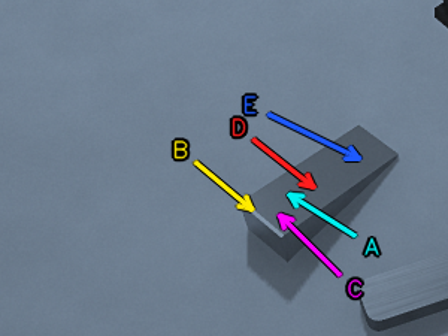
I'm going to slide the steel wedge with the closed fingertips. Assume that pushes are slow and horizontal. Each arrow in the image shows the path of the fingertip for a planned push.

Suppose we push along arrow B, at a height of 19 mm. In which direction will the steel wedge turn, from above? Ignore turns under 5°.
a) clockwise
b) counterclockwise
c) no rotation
b
